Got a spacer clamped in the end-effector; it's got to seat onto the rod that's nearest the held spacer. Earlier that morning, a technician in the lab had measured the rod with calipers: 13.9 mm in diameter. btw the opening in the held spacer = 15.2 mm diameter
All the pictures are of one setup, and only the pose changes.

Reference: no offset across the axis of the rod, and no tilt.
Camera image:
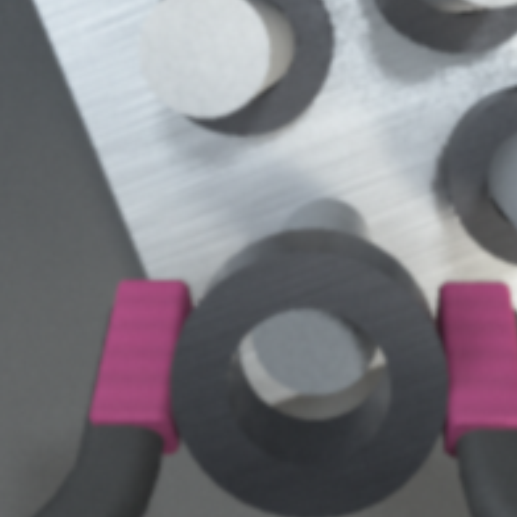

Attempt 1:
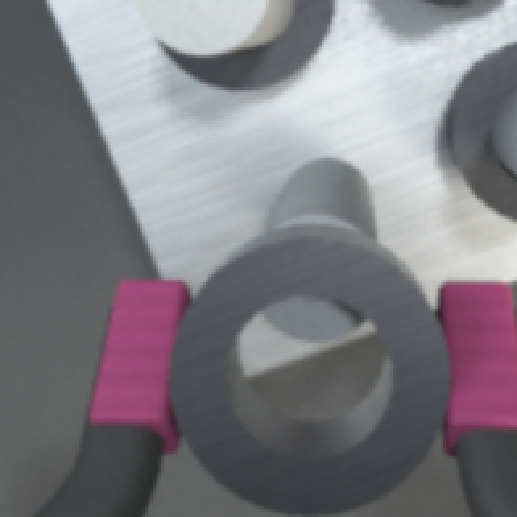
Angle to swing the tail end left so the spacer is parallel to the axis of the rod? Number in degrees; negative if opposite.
0

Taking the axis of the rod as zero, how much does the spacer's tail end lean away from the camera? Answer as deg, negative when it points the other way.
-5
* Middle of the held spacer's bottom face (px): [312, 348]
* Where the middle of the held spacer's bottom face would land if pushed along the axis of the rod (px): [314, 337]
